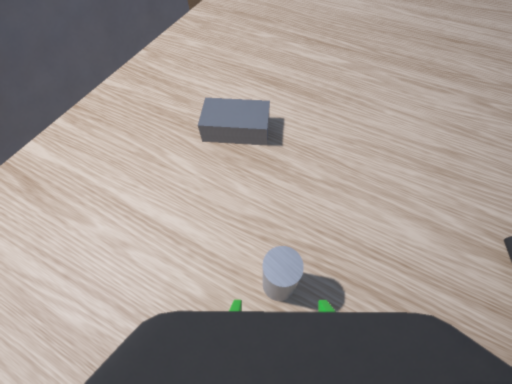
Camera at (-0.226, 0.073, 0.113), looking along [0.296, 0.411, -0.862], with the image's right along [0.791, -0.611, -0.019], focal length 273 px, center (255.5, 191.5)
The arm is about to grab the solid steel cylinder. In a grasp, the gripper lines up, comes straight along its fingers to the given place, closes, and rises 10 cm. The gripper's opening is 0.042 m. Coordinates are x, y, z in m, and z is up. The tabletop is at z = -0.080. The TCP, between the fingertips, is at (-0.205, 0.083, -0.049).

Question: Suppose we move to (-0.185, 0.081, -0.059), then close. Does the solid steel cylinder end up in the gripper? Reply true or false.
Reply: false
